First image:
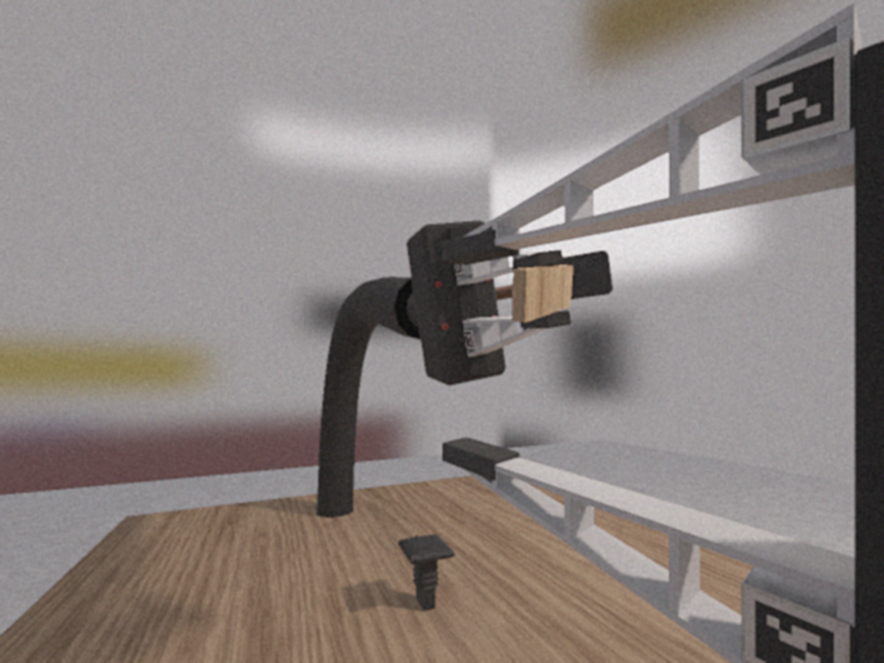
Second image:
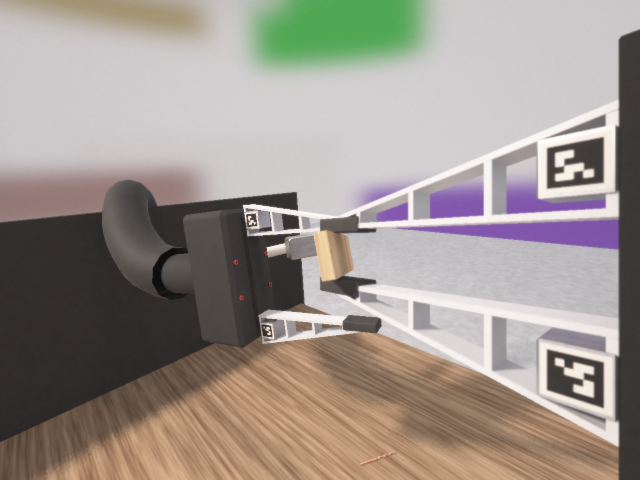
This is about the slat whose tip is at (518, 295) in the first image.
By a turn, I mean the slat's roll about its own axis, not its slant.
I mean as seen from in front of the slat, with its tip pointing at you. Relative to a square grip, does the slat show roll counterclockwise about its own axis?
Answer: no

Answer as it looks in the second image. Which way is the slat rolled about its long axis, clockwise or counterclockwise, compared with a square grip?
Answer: counterclockwise

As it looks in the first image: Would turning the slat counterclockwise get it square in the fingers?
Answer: yes

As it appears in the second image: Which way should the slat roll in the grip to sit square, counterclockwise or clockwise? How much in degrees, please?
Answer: 11.1 deg clockwise
